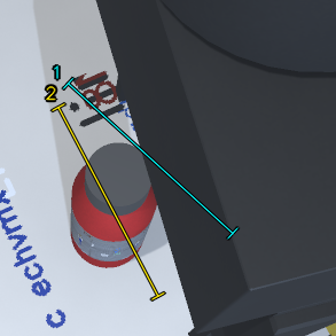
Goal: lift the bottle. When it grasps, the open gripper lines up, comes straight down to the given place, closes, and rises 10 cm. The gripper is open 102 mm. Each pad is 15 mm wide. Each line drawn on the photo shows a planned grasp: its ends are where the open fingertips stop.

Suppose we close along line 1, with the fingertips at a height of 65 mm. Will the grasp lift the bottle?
No.
